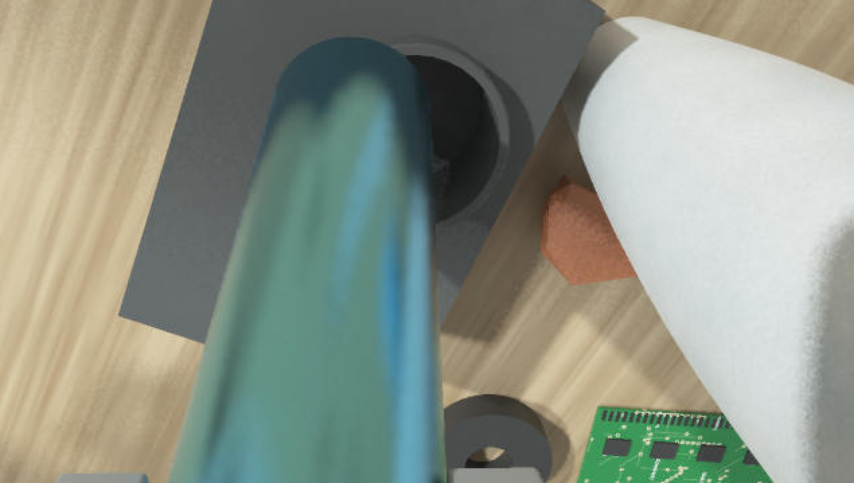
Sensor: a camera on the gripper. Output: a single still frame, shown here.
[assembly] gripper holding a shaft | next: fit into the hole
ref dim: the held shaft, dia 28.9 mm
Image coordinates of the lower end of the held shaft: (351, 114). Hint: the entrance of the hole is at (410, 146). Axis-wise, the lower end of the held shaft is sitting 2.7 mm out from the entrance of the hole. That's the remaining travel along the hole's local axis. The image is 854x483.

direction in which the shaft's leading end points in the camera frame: [0.07, -0.64, 0.77]
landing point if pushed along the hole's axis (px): (350, 110)
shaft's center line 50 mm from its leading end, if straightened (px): (353, 225)
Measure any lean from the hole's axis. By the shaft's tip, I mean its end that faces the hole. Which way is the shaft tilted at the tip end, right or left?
Right
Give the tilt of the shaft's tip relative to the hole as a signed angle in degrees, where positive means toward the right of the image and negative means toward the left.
+5°
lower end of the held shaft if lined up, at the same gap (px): (411, 150)
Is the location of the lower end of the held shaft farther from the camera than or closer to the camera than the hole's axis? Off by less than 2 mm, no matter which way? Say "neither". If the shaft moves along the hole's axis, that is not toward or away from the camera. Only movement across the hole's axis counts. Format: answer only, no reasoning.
closer
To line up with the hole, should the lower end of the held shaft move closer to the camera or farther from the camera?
farther
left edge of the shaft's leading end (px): (273, 122)
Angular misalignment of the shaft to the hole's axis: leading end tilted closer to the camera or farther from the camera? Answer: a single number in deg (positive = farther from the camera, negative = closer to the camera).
-9
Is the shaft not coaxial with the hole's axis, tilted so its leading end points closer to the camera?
yes
